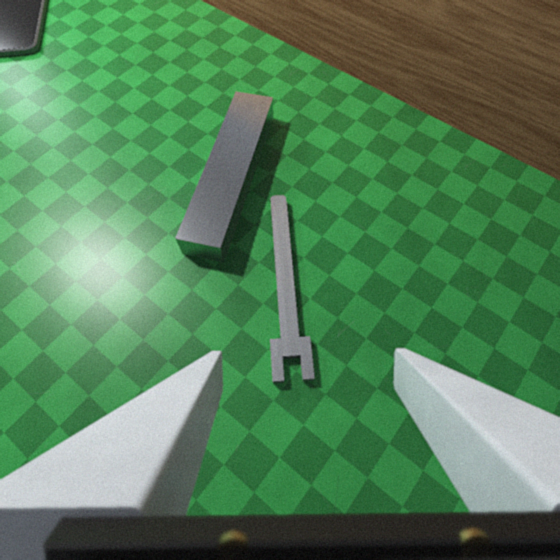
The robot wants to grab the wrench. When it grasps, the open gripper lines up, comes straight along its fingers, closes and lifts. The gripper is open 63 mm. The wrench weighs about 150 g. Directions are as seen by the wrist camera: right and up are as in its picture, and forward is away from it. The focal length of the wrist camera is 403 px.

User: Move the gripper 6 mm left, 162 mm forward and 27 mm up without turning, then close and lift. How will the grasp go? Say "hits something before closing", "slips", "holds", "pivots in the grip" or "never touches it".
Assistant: never touches it

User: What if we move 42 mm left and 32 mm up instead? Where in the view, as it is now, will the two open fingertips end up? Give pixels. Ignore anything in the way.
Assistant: (109, 282) and (280, 280)

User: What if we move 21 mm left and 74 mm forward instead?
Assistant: (203, 339) and (317, 338)

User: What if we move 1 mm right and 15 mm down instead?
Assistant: (224, 409) and (396, 407)

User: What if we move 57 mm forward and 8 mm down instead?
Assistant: (239, 361) and (363, 360)

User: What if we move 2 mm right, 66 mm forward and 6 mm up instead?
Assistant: (244, 330) and (363, 329)

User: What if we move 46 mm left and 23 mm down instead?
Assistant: (97, 432) and (268, 430)

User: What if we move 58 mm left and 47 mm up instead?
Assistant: (64, 242) and (235, 240)

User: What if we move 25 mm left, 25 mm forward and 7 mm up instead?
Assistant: (173, 339) and (320, 337)
